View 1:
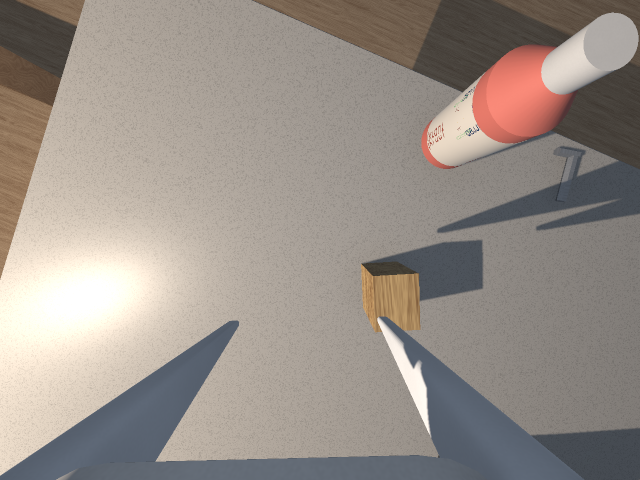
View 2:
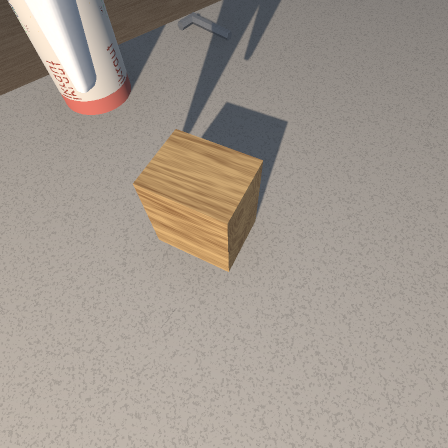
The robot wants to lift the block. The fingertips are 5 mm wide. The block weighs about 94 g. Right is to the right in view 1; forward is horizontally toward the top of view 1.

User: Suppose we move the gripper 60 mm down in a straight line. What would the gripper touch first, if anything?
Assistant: Nothing
